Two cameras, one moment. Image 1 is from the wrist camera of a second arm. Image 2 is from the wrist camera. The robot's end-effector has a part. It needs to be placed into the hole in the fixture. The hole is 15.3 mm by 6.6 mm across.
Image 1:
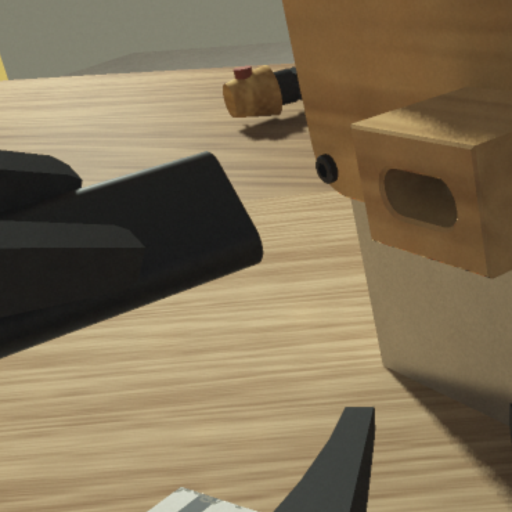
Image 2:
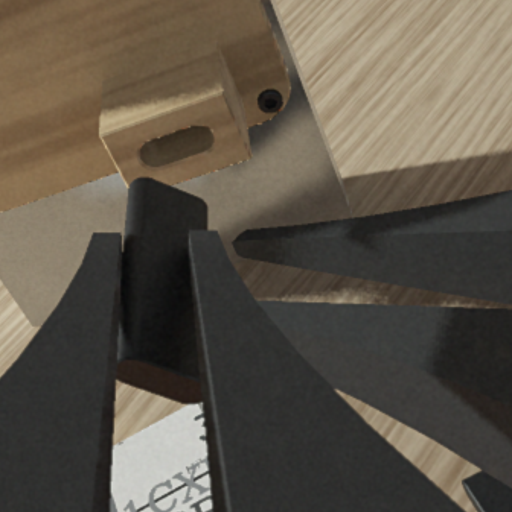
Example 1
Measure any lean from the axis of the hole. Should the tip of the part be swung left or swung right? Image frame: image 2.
It should be swung left.
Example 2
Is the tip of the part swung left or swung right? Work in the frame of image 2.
It's swung right.
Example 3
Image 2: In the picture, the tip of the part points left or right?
right
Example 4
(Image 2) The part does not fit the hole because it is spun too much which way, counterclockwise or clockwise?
clockwise
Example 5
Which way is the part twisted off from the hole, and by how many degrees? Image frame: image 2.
Clockwise, 48°
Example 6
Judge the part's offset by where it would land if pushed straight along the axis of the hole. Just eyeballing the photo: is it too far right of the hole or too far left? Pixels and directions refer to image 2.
It's too far left.
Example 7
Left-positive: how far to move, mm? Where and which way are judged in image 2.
-1.9 mm
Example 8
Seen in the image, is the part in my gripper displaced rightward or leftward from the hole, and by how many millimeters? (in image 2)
Leftward, 1.9 mm
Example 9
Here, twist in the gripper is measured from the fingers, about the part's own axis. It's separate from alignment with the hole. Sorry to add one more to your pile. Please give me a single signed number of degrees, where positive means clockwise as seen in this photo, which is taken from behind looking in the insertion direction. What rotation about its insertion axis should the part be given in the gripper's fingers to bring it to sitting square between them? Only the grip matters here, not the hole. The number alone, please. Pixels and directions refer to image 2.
-27
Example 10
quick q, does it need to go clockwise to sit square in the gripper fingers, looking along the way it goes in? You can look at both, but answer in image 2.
no
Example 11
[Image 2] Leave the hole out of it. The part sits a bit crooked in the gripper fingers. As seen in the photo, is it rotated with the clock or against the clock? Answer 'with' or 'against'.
with
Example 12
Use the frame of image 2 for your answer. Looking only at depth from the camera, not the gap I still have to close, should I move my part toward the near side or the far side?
Toward the far side.
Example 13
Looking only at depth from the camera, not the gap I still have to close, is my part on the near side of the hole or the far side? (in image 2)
It's on the near side.
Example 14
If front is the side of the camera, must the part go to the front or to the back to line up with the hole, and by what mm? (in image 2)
To the back, 7.0 mm.
